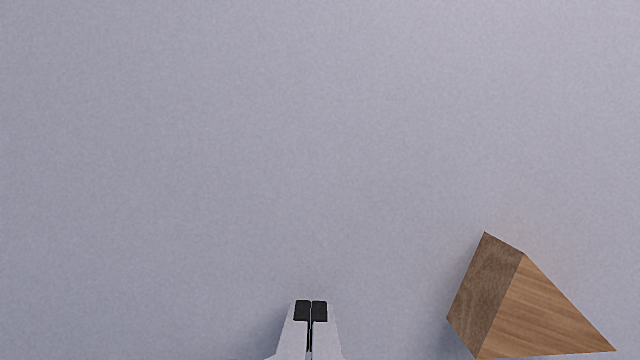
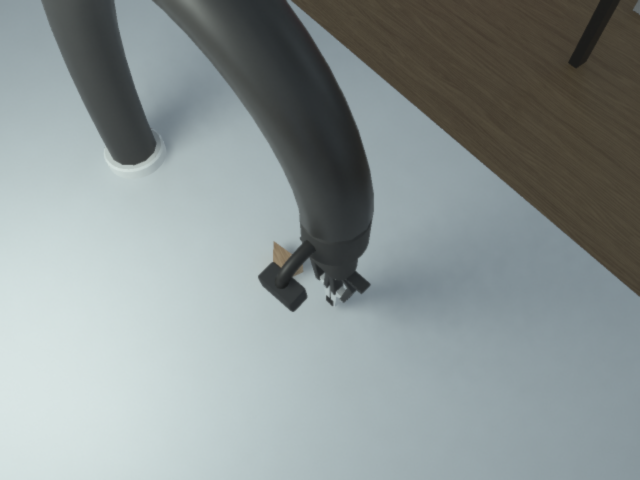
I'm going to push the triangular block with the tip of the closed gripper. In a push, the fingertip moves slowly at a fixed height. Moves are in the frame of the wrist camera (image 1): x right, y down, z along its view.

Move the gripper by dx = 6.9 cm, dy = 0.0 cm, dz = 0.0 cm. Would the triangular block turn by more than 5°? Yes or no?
Yes
